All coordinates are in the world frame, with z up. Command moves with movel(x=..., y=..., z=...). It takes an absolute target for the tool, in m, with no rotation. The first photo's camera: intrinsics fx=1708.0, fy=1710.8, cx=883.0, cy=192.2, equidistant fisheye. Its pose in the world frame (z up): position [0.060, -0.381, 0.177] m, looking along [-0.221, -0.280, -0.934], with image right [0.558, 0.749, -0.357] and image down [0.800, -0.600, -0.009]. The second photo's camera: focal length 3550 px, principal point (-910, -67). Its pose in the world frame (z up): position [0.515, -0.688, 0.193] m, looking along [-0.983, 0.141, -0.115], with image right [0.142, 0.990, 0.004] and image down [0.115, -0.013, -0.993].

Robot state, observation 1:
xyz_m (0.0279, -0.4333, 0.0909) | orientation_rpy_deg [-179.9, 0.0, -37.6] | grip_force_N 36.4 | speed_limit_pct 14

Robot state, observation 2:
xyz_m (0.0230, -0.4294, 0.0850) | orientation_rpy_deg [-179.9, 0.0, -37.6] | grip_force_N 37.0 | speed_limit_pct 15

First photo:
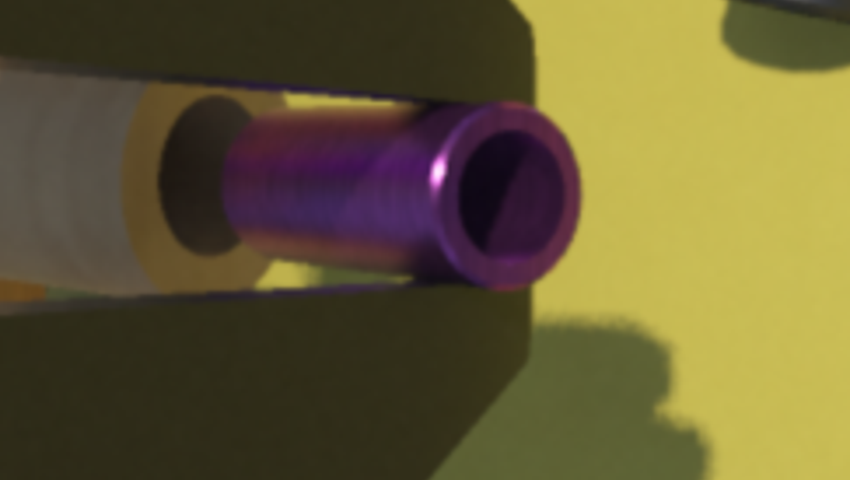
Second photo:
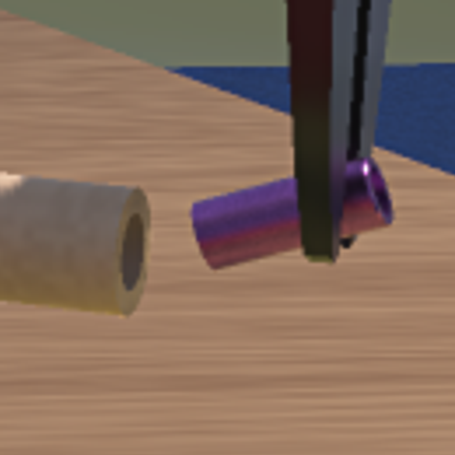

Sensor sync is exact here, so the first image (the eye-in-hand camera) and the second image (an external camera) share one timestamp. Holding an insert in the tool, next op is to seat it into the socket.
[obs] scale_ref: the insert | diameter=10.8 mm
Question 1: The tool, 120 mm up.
movel(x=0.0230, y=-0.4294, z=0.2050)
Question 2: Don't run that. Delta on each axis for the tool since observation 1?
(-0.0049, 0.0039, -0.0059)
